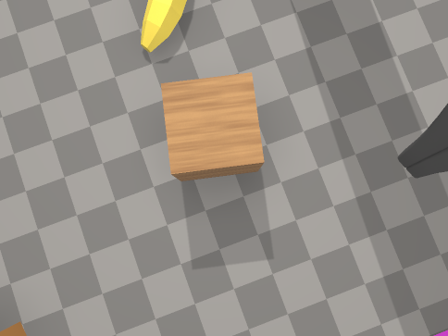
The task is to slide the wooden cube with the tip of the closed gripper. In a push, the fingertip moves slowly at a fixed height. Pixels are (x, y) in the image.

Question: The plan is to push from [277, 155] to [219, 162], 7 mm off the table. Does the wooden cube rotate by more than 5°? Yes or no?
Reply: Yes

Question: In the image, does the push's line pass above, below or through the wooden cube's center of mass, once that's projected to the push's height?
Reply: Below it

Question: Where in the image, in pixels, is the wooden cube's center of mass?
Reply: [213, 131]
